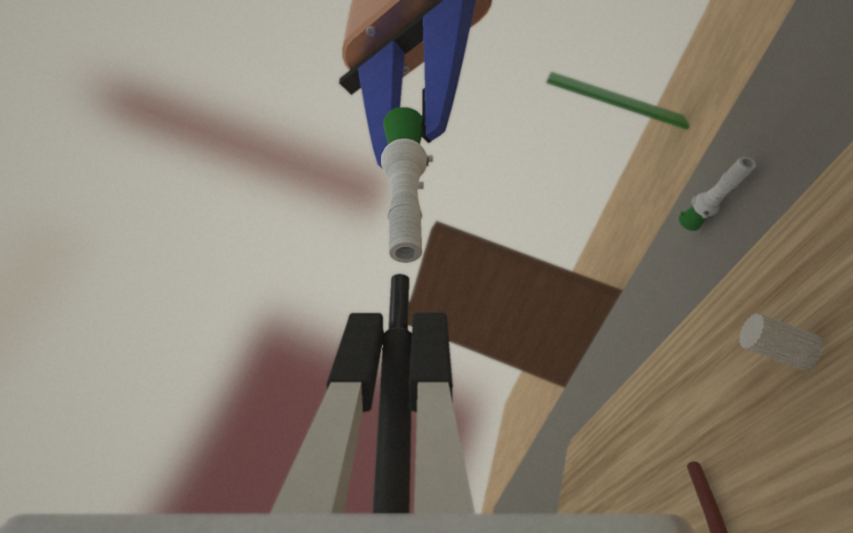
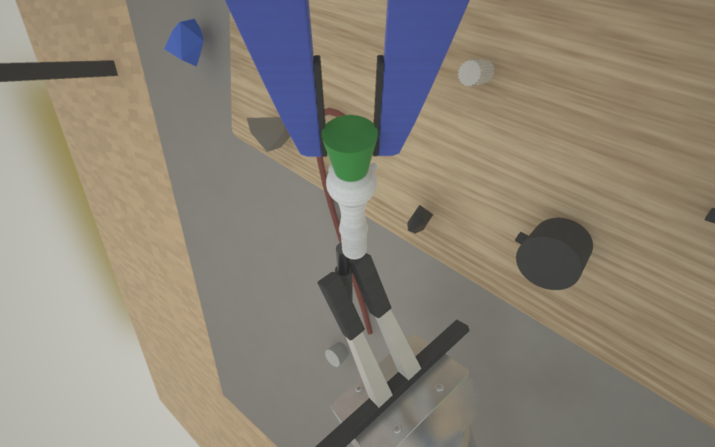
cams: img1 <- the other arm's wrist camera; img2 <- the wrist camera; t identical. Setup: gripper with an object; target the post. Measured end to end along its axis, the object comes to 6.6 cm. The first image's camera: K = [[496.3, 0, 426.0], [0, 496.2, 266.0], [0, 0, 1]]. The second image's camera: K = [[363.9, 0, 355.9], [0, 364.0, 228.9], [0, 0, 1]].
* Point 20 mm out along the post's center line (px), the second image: [341, 222]
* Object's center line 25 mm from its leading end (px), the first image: [404, 197]
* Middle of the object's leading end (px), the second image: [354, 248]
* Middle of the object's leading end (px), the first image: [405, 253]
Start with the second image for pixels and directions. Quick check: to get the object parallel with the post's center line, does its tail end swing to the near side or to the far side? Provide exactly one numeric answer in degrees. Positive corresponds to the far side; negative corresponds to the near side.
2
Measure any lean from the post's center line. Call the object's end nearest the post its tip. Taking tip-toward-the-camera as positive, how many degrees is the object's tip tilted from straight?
-2 degrees
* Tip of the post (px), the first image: [400, 279]
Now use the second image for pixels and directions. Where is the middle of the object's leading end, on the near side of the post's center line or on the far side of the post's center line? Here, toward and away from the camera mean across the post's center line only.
Near side
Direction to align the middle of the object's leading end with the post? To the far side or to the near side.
Far side
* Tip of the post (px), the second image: [342, 248]
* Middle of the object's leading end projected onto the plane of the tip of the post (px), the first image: [405, 267]
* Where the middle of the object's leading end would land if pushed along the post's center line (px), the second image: [354, 255]
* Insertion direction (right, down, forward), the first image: [0.00, 0.80, -0.60]
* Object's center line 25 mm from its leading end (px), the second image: [353, 215]
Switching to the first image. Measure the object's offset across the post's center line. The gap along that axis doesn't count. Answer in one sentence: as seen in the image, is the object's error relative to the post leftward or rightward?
Its error is rightward.
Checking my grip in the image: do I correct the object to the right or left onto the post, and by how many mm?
Left, 1 mm
